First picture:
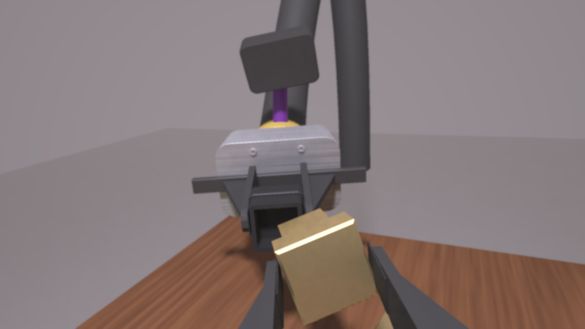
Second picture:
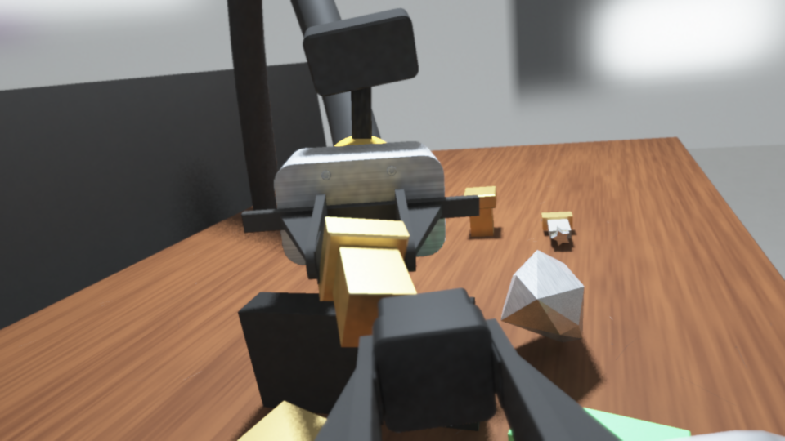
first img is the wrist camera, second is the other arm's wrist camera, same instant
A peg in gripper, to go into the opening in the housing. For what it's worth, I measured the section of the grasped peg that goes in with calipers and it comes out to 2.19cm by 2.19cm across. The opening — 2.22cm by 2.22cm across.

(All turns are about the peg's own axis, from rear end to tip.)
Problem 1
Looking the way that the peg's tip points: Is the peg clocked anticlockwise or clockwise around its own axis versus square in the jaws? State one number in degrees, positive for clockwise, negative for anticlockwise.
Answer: -12

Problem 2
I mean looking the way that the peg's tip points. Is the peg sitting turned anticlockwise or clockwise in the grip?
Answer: anticlockwise

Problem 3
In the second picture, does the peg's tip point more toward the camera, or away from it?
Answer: toward
